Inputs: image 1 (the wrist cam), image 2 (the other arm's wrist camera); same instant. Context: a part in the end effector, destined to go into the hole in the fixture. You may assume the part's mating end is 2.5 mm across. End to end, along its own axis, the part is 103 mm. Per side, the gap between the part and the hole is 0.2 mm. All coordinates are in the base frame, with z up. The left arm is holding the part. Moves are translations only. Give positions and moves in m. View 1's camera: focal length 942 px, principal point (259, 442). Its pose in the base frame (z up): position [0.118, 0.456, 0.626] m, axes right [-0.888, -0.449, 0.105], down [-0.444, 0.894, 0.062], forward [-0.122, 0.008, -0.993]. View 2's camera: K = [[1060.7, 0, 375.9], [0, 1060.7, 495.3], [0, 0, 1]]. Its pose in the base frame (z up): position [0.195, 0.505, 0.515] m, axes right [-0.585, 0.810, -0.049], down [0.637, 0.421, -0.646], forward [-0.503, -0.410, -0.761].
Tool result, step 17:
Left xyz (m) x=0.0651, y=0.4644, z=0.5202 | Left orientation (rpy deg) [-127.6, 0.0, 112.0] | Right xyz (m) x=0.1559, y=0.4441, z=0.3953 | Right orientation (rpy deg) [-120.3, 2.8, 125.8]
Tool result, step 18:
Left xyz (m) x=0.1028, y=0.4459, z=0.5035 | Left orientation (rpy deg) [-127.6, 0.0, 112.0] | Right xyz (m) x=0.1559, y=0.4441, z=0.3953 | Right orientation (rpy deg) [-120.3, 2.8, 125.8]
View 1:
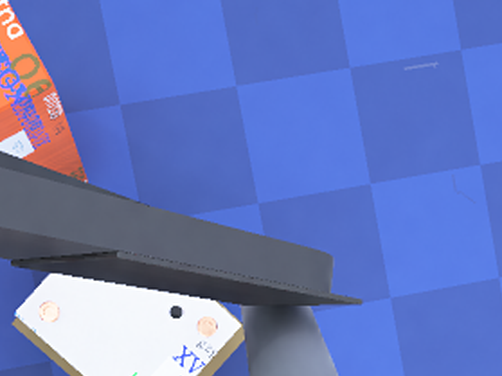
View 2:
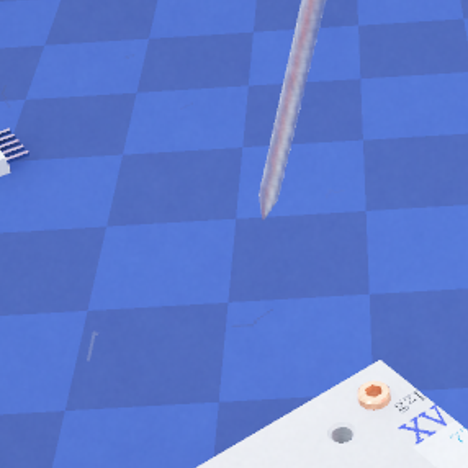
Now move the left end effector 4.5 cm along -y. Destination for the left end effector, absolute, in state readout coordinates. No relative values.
x=0.1028, y=0.4009, z=0.5035

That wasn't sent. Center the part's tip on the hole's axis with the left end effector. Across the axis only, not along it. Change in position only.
x=0.0093, y=0.0177, z=0.0000

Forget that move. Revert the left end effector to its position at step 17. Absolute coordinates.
x=0.0651, y=0.4644, z=0.5202

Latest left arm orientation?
[-127.6, 0.0, 112.0]
